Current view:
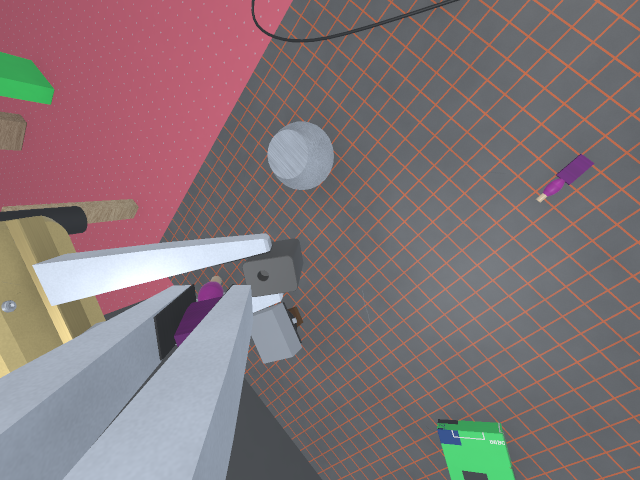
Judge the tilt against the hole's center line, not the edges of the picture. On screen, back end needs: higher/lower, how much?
Higher, 3.3°

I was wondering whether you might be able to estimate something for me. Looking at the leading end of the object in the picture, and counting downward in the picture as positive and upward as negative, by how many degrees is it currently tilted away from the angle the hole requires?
-3.3°

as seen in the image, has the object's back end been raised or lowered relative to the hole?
it's been lowered.

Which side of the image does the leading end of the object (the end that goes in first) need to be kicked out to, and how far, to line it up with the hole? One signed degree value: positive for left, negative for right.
-11.2°

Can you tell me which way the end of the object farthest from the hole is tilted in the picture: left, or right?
Right

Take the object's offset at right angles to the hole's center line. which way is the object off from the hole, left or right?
left

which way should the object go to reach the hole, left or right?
right
